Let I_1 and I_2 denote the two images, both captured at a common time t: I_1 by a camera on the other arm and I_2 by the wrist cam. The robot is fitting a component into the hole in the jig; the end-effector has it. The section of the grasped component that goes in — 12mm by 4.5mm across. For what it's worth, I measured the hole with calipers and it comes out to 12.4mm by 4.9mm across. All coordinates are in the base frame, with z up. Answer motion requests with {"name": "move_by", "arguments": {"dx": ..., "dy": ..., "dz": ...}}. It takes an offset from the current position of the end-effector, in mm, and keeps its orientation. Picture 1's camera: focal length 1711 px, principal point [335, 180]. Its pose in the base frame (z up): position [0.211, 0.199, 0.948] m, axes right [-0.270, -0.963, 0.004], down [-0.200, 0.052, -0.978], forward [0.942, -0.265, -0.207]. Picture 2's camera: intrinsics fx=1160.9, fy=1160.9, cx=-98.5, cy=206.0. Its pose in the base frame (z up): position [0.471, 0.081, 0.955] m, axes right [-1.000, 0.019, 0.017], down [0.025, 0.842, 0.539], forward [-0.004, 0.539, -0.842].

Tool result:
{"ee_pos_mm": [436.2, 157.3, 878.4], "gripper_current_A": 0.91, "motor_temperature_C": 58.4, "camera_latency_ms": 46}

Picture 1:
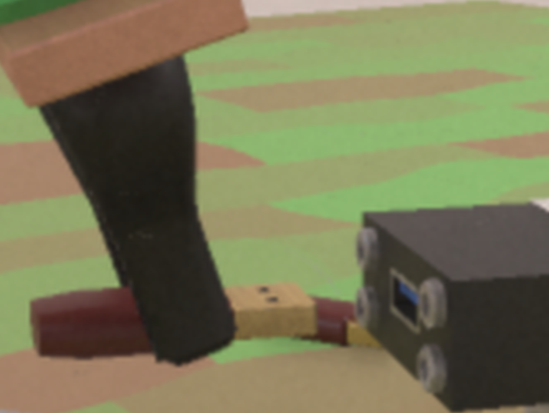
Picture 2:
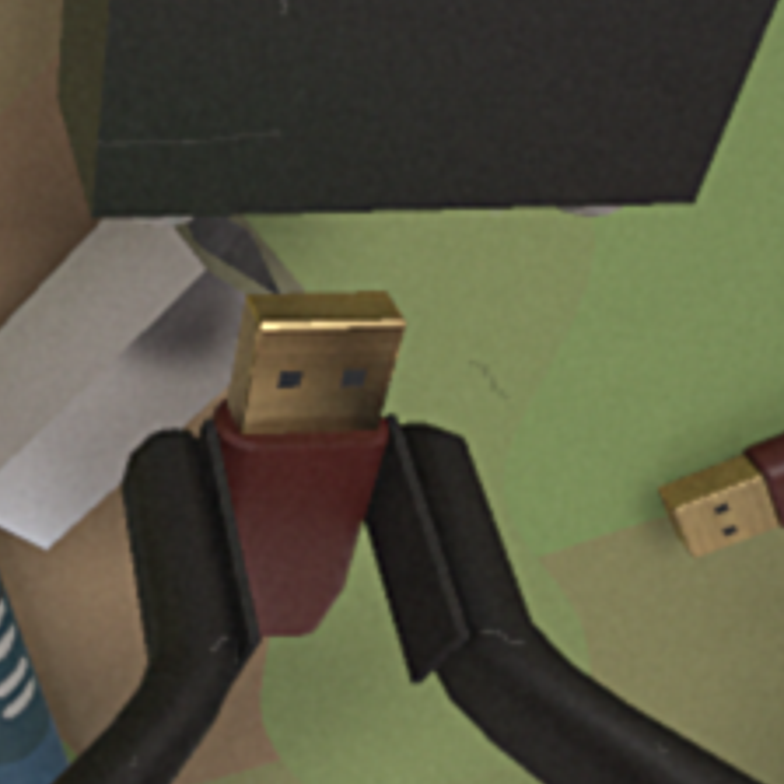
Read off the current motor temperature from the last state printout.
58.4 C
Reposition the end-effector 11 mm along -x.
{"name": "move_by", "arguments": {"dx": -11.0, "dy": 0.0, "dz": 0.0}}
